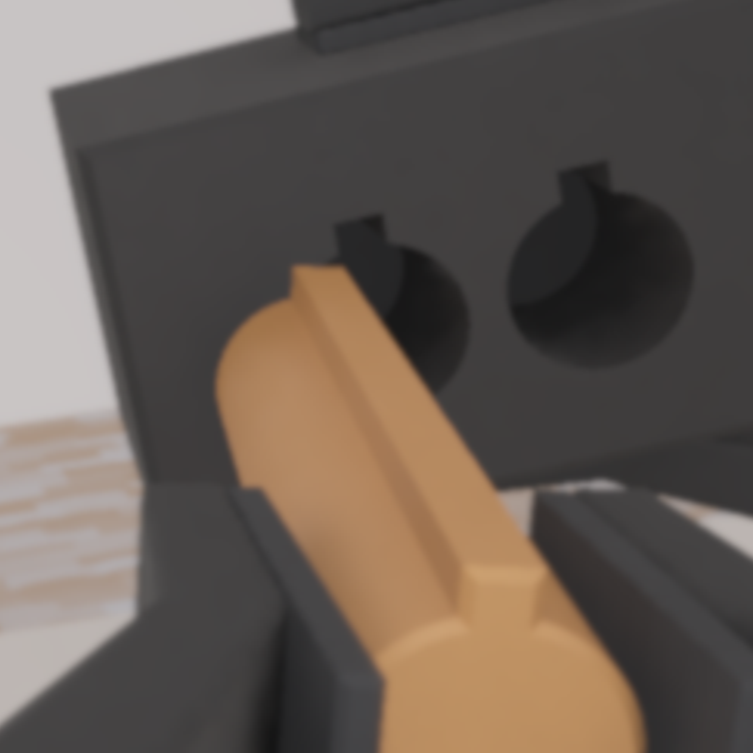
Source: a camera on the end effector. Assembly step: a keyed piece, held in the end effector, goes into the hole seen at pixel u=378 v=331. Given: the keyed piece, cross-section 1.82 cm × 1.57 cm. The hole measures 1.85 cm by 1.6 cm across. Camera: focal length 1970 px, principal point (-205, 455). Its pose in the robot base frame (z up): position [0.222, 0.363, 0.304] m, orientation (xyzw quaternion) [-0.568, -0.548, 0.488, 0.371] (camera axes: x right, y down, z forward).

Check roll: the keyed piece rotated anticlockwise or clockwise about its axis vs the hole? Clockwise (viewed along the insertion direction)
clockwise
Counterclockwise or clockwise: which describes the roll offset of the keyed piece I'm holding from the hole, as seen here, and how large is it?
Clockwise, 14°.
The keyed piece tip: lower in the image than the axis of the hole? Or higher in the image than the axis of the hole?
lower
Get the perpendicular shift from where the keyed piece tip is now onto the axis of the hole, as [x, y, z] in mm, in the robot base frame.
[0.1, 7.4, 2.3]
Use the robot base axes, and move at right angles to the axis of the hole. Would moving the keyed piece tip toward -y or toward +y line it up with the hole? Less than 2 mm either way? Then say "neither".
+y
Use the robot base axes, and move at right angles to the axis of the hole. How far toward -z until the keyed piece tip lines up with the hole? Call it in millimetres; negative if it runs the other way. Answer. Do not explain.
-2
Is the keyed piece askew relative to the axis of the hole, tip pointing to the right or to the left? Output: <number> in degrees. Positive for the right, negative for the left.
3
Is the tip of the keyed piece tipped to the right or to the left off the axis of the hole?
right
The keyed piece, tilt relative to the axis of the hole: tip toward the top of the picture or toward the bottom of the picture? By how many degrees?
1 degree up
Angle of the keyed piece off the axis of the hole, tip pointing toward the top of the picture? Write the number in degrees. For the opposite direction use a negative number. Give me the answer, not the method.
1
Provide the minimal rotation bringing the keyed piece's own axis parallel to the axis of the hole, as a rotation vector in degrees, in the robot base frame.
[0, 0, 3]
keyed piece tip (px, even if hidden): (308, 382)
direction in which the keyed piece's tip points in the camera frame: [0.12, -0.29, 0.95]
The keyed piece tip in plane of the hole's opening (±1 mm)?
no
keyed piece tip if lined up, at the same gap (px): (392, 346)
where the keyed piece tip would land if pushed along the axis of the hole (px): (296, 366)
